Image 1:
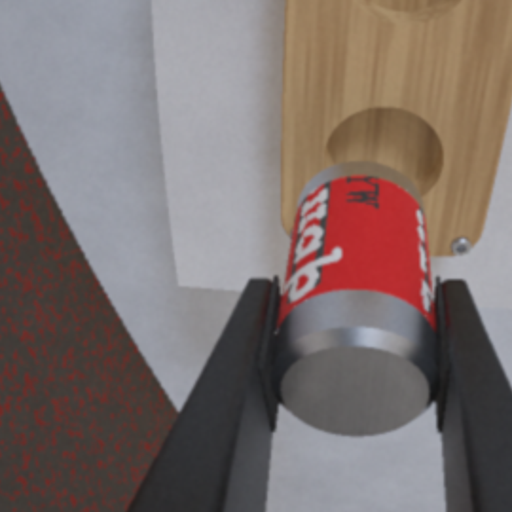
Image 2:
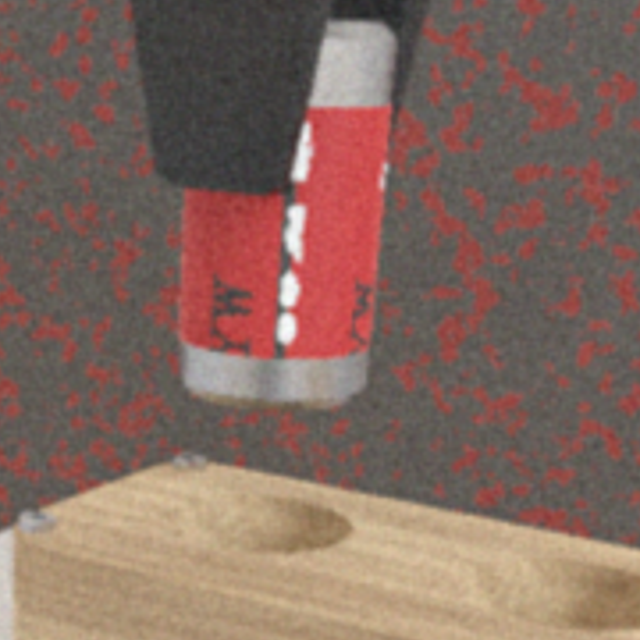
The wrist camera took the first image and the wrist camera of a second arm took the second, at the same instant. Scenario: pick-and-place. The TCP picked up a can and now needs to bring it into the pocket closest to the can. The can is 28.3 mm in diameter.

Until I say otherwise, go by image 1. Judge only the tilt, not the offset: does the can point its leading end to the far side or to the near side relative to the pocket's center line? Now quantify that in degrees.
0 deg

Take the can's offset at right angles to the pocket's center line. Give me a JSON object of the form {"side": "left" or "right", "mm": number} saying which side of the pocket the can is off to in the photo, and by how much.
{"side": "left", "mm": 5}

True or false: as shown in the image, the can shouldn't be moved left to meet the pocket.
True
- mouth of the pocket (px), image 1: (384, 160)
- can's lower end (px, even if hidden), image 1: (360, 210)
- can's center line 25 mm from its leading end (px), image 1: (358, 286)
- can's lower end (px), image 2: (270, 391)
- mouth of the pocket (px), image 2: (256, 522)
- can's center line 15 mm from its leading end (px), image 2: (277, 289)
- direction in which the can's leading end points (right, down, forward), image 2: [-0.03, 0.91, 0.41]
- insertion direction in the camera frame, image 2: [-0.03, 0.91, 0.41]
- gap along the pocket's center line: 1.9 cm
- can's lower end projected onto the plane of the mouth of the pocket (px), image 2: (262, 512)
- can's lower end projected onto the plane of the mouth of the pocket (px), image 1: (362, 165)
